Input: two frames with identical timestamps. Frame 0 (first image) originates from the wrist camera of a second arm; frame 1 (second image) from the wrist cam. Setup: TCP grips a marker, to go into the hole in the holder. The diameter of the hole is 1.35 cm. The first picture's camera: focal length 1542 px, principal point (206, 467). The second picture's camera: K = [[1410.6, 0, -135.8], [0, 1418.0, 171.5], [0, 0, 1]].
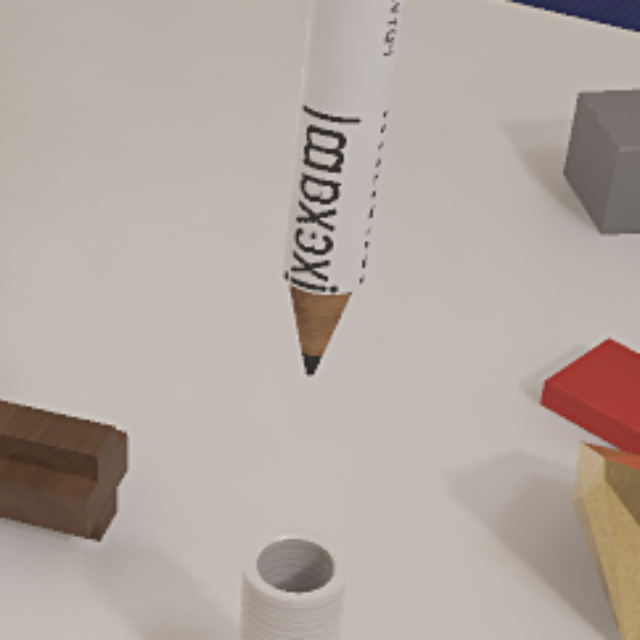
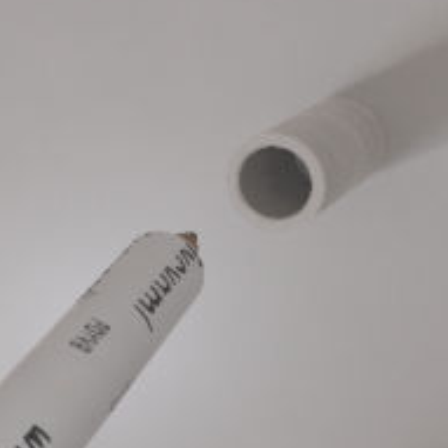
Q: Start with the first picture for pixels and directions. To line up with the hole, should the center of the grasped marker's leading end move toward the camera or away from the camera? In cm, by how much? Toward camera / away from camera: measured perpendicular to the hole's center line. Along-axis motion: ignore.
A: 0.02 cm toward
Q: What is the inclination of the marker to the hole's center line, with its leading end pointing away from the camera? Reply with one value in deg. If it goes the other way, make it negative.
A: -7
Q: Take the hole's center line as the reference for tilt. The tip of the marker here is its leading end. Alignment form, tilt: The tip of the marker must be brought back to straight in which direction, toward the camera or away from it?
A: The tip must be brought back 7° away from the camera.
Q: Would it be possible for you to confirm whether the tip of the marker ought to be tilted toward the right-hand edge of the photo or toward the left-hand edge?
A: It ought to be tilted toward the right-hand edge.
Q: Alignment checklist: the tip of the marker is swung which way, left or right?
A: left
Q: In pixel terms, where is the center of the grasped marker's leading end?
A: (309, 373)
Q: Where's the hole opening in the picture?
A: (295, 563)
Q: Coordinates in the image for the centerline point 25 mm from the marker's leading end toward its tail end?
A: (328, 225)
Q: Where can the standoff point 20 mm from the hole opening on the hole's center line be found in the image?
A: (302, 474)
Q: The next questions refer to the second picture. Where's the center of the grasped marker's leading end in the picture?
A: (192, 235)
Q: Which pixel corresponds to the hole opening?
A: (273, 183)
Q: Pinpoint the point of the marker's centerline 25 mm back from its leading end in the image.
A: (147, 289)
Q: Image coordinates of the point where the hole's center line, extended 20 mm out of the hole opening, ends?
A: (235, 207)
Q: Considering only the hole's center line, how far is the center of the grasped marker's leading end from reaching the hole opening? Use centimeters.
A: 4.02 cm
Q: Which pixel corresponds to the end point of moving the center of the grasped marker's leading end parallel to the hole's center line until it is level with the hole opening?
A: (275, 183)
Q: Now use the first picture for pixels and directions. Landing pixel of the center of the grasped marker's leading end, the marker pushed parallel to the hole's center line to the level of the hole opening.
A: (295, 562)
